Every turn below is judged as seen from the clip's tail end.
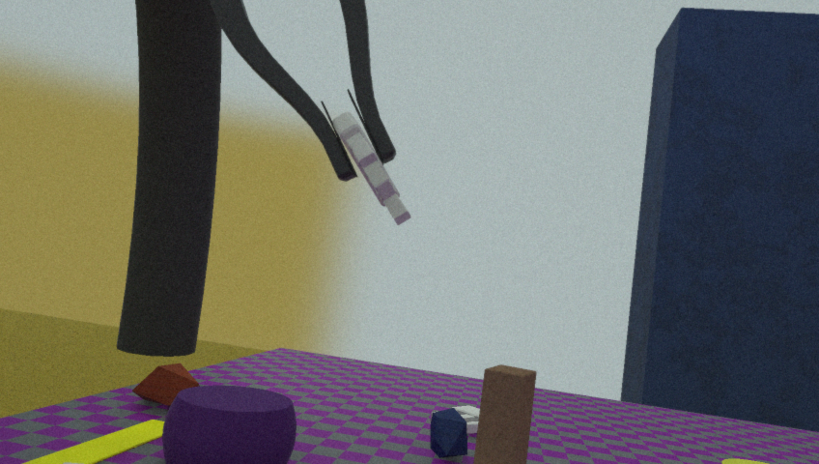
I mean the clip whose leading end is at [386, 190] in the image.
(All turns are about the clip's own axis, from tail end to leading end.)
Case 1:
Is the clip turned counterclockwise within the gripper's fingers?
no
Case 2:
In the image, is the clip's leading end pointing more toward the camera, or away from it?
toward
